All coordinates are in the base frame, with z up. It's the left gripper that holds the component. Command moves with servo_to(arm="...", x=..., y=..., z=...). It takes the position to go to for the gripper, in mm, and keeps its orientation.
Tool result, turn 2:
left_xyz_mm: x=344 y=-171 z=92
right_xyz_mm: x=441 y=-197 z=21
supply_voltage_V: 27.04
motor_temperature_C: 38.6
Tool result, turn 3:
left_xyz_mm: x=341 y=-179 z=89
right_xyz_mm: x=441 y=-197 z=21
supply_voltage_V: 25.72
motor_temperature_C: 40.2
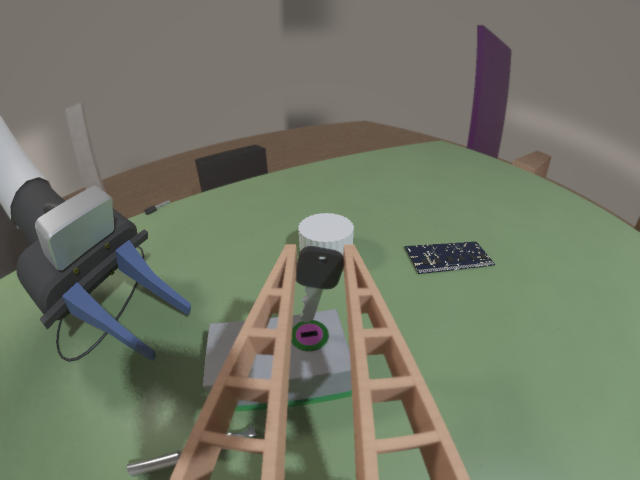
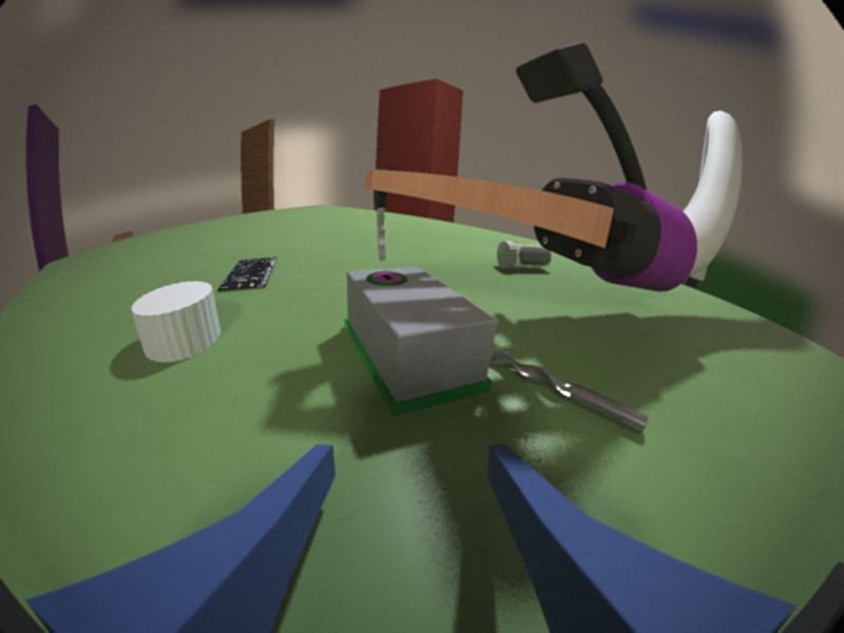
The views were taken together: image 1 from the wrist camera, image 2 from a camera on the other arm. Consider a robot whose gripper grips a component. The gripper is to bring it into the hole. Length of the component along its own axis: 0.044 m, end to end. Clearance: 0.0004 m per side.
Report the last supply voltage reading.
25.72 V
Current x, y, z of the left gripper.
x=341 y=-179 z=89
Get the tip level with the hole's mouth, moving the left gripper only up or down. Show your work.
Now at x=341 y=-179 z=89
Move by x=0 y=0 z=-9
x: 341 + 0 = 341
y: -179 + 0 = -179
z: 89 - 9 = 80
Final answer: servo_to(arm="left", x=341, y=-179, z=80)
